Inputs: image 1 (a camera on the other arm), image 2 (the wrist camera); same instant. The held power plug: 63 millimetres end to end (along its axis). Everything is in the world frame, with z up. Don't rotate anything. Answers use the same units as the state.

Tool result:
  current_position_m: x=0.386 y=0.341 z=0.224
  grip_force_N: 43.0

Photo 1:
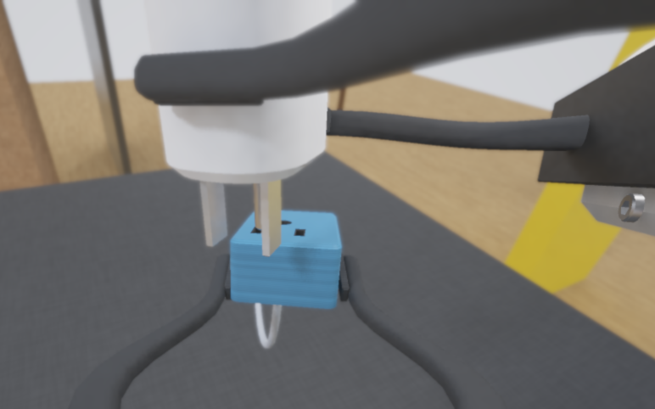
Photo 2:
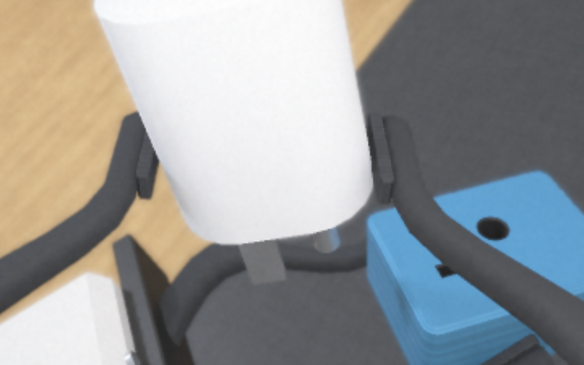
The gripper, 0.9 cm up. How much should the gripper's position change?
x=0.000 y=0.000 z=0.009
